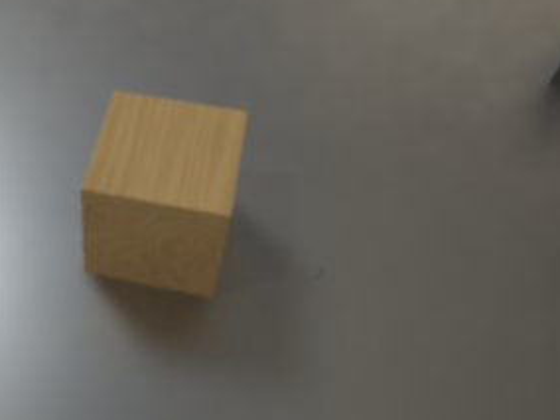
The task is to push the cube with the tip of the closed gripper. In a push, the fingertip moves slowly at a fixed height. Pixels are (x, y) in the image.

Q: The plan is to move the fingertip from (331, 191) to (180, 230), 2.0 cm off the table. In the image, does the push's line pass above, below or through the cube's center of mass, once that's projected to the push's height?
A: Below it

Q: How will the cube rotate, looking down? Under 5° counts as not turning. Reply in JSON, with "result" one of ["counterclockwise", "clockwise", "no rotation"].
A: {"result": "clockwise"}
